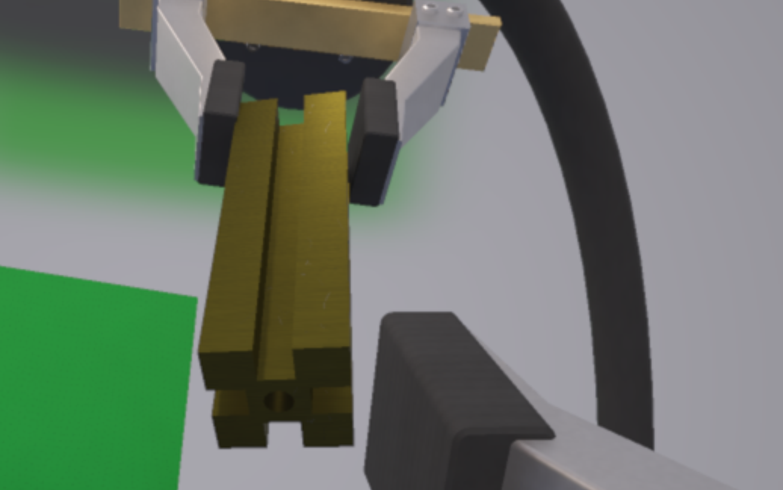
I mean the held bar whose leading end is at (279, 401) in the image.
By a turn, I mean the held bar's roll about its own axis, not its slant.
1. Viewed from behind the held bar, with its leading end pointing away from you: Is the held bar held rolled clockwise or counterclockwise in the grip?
clockwise
